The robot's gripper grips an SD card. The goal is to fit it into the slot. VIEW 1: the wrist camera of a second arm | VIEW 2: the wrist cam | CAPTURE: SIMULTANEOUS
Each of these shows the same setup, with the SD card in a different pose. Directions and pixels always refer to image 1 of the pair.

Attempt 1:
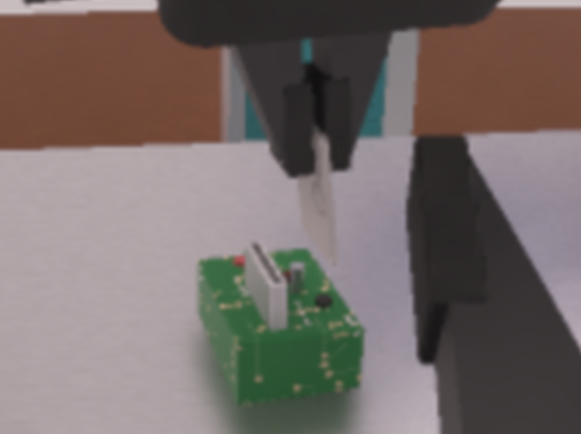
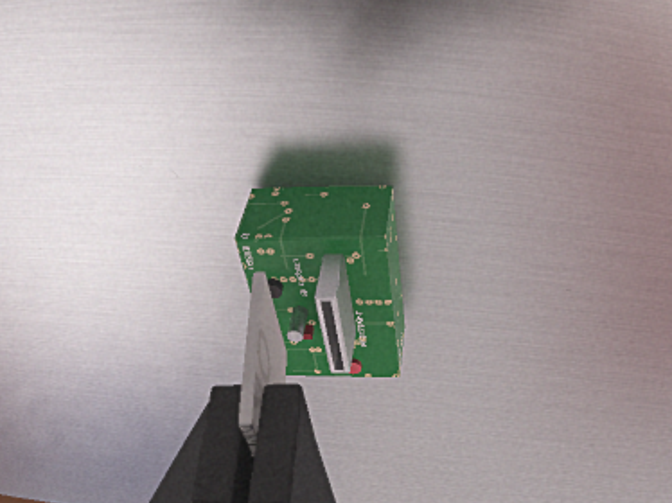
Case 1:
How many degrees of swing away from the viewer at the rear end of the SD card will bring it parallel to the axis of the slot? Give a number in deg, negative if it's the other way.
-1
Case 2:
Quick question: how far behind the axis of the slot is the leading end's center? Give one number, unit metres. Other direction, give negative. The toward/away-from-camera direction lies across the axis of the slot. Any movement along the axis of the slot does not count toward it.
-0.023
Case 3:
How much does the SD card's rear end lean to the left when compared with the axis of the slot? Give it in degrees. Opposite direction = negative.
7
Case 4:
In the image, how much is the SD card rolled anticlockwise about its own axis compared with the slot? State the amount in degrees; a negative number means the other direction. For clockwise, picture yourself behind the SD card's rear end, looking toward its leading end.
-1
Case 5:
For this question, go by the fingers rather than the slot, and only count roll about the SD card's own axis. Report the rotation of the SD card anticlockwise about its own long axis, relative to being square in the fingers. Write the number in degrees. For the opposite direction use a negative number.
0
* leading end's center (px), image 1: [320, 245]
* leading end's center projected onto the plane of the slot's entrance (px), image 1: [317, 306]
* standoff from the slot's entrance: 0.017 m

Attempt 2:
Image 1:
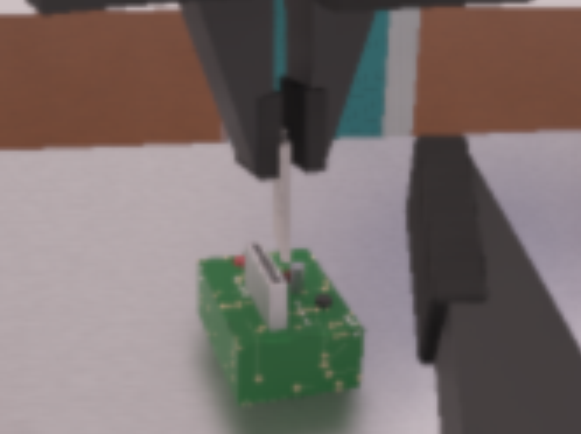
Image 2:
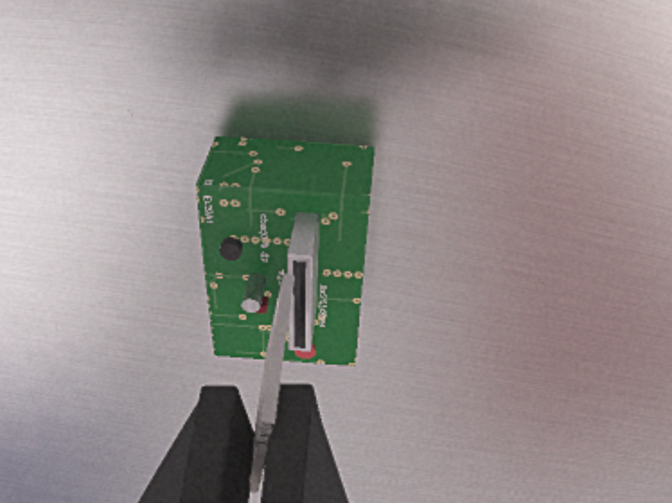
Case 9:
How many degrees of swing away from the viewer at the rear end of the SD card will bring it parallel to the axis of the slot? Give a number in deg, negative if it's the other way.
-3
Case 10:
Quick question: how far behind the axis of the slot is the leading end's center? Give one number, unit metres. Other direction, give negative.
-0.002
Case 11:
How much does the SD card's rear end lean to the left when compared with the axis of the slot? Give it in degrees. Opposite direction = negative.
2
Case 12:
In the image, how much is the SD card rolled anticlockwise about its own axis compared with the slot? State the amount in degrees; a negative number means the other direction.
-10
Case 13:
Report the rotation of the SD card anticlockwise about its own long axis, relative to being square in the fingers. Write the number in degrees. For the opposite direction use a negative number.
-18
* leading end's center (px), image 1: [280, 244]
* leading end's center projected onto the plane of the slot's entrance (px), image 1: [280, 266]
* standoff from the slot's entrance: 0.007 m

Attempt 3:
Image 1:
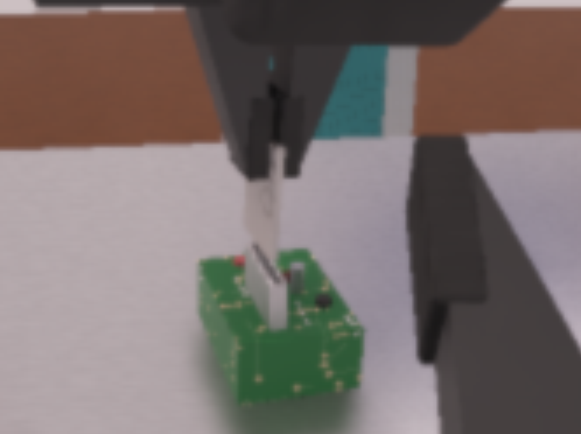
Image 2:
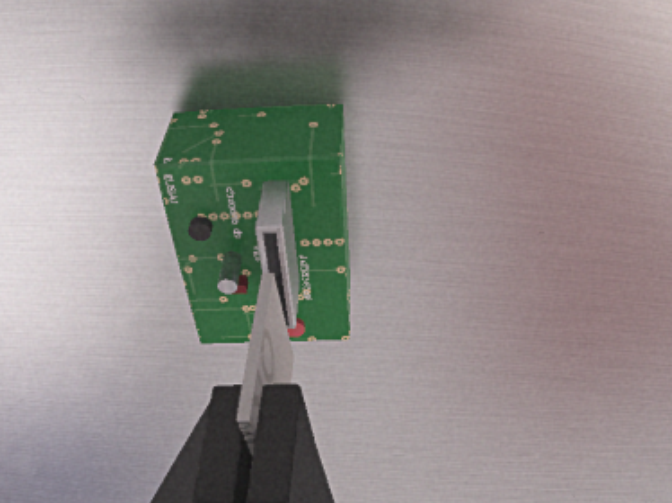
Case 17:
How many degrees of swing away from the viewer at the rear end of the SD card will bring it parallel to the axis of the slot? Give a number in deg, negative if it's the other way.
-2
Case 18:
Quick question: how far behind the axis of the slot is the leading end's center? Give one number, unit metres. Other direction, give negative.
0.007
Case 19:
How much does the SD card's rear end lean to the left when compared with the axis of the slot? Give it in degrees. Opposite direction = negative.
-2
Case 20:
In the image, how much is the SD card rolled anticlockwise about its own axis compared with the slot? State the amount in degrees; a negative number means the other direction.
3
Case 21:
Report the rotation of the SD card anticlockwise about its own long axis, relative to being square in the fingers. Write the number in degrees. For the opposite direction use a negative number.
0
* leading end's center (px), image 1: [259, 243]
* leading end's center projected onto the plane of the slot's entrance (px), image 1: [259, 251]
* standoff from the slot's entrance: 0.002 m

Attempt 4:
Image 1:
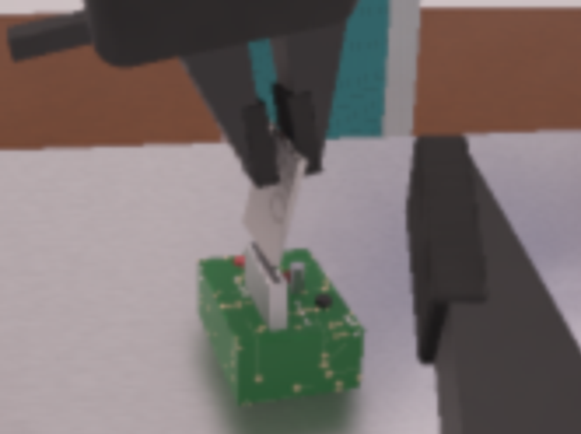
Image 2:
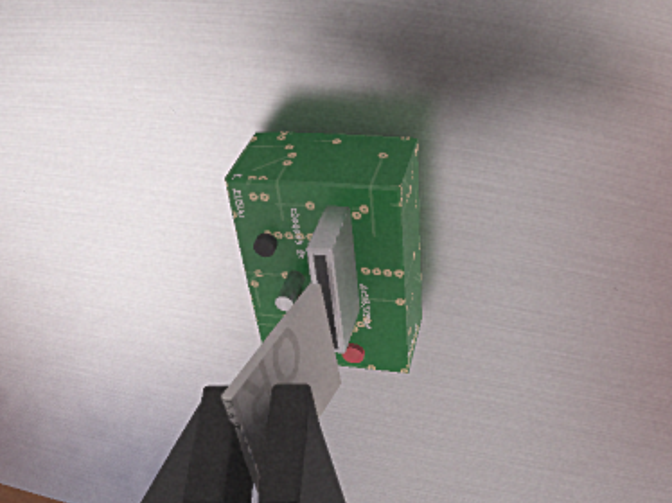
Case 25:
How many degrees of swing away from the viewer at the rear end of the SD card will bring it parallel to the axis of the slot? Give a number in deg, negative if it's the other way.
2
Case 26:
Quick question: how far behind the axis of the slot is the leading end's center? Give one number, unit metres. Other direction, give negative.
0.005
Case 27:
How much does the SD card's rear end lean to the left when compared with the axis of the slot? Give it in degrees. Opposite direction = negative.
-11
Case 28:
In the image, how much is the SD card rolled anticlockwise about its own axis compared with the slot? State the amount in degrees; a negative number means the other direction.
6
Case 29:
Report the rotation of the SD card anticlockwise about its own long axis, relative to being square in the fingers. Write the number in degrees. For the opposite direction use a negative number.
4
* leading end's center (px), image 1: [259, 244]
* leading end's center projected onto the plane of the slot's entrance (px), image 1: [259, 254]
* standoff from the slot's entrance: 0.003 m
